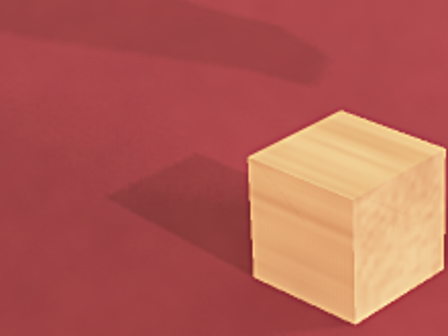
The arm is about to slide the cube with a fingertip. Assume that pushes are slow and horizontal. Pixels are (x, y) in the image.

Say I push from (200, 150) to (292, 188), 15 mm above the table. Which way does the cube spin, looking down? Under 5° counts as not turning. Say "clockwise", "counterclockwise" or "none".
counterclockwise
